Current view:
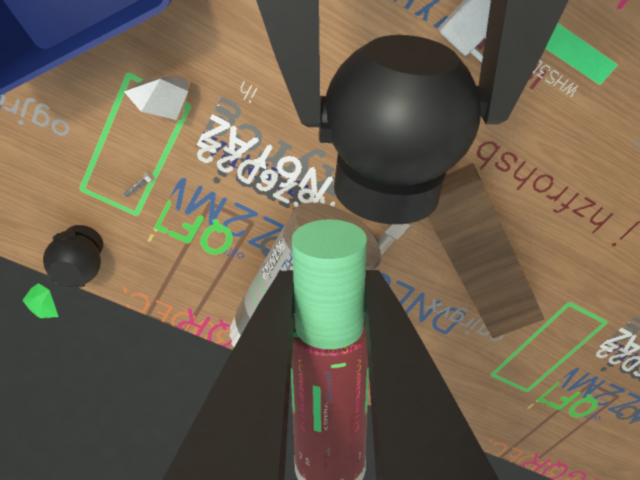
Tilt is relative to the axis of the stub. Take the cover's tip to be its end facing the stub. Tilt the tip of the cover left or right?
Right
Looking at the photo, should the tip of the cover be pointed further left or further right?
It should be pointed further right.
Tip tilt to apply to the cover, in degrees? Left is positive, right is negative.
-5.9°
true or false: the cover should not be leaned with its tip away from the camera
true
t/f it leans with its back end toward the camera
true
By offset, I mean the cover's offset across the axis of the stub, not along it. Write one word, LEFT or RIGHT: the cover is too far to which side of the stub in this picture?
RIGHT
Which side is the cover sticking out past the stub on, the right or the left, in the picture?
right
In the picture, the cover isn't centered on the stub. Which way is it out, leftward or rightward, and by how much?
Rightward, 15 mm
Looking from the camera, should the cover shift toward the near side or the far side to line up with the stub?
Far side
